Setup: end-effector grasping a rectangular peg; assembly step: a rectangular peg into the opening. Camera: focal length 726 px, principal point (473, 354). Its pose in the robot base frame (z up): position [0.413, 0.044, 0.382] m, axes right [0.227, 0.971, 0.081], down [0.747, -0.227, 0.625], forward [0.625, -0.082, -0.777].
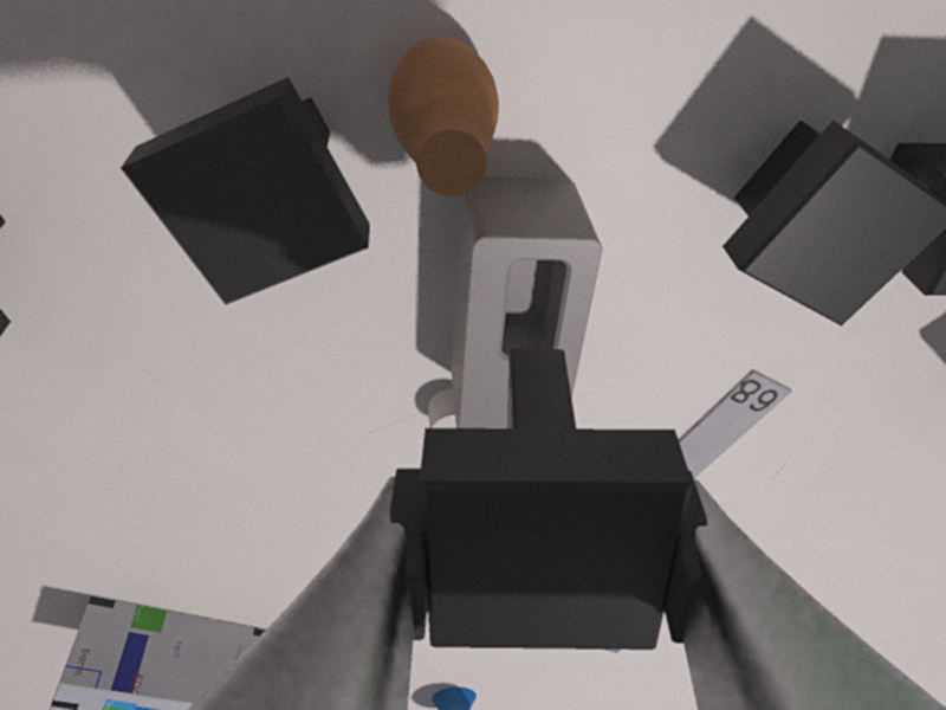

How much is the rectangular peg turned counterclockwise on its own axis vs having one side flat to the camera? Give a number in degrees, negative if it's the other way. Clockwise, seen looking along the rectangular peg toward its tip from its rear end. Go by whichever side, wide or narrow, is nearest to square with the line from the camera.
-6
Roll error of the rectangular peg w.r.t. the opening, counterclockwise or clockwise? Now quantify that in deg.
counterclockwise, 4 deg
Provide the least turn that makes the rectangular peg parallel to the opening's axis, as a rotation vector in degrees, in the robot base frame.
[-4, 6, 0]
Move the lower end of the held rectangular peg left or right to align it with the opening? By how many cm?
right, 0.45 cm
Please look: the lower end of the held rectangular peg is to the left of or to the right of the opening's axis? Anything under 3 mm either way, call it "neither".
left
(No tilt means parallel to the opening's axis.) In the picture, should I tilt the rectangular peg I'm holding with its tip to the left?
Yes
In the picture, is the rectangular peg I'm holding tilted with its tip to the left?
No
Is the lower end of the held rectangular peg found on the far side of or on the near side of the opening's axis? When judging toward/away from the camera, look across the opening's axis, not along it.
near side
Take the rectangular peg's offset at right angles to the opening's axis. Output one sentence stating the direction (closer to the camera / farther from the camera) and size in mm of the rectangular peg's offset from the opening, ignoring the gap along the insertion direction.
The rectangular peg is 12.9 mm closer to the camera.
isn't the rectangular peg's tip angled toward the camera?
no
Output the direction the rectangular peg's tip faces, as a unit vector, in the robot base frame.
[0.11, 0.08, -0.99]
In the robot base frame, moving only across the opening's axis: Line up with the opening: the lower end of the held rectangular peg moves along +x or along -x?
+x
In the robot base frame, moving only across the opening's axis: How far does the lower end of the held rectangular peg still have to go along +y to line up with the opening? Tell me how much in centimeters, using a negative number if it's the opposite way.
0.45
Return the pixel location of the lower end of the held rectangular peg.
(534, 405)
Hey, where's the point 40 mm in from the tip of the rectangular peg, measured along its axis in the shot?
(548, 569)
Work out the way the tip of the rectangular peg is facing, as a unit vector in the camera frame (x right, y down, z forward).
[0.02, -0.56, 0.83]
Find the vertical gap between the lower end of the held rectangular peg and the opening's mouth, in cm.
4.68 cm
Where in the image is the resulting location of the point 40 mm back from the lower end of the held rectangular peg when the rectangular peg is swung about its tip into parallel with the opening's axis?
(572, 583)
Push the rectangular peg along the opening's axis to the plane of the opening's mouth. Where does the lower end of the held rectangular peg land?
(506, 275)
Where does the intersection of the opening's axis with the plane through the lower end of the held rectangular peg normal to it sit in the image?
(566, 444)
